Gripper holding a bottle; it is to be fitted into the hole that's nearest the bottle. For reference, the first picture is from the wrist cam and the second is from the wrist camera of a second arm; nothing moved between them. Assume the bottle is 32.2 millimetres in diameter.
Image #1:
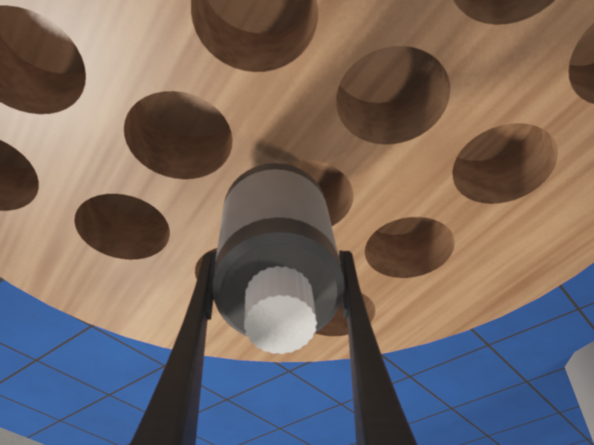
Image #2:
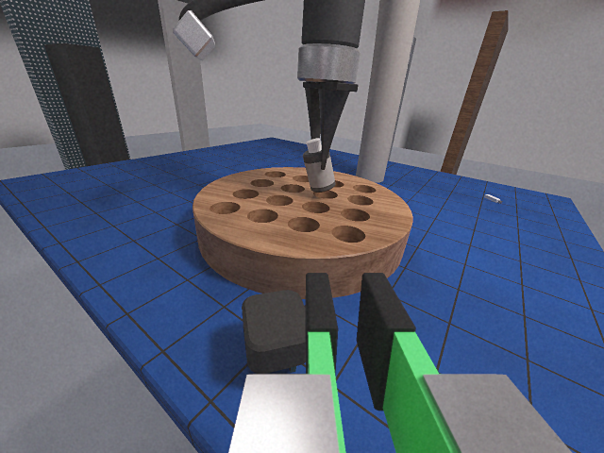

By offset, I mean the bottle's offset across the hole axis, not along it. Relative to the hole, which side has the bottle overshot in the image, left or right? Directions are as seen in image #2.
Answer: Left

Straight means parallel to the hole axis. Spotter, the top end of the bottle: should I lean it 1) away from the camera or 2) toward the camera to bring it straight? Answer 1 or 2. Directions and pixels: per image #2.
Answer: 1

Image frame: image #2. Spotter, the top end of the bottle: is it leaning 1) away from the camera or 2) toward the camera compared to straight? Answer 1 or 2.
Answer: 2

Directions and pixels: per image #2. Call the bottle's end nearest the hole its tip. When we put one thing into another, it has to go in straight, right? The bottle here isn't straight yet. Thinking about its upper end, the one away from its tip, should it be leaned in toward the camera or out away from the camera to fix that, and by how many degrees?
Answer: Out away from the camera, 3.8 degrees.

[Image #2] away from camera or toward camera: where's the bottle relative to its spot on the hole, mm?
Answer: toward camera, 11.8 mm

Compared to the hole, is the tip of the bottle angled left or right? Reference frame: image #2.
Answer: Right.

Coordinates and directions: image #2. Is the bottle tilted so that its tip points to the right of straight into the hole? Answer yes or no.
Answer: yes

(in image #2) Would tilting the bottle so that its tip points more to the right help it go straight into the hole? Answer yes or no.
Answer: no
